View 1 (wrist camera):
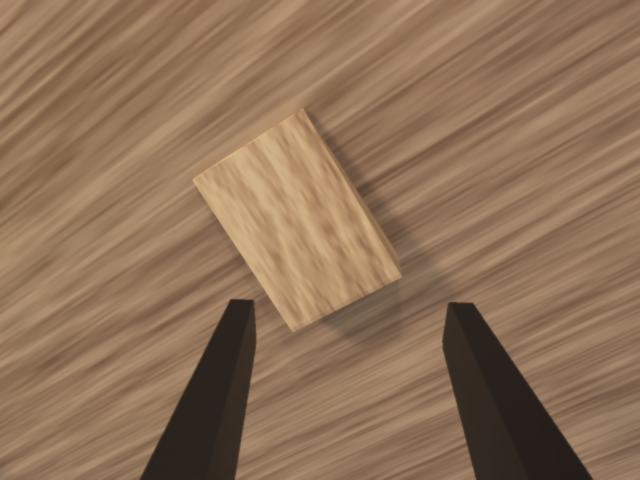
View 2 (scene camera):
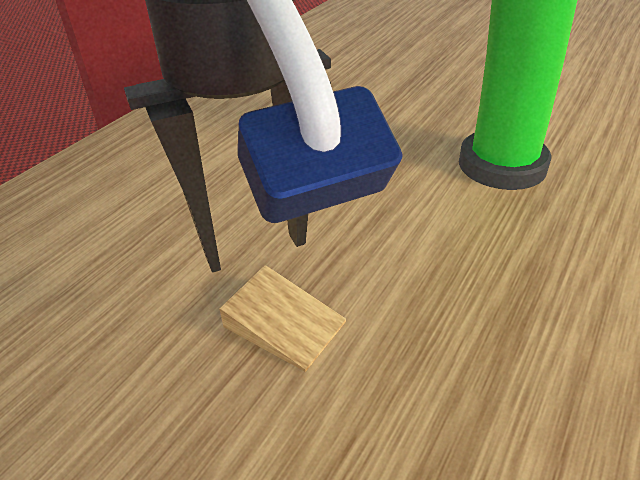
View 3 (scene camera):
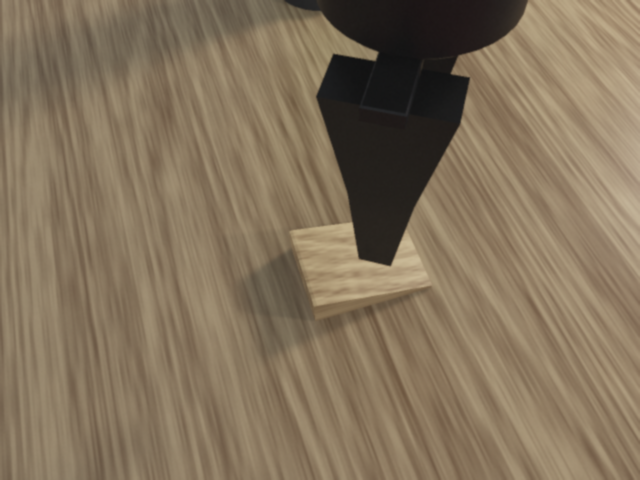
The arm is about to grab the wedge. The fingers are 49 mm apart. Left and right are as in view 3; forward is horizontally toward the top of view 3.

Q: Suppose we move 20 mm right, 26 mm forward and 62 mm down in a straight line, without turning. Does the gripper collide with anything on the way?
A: No.
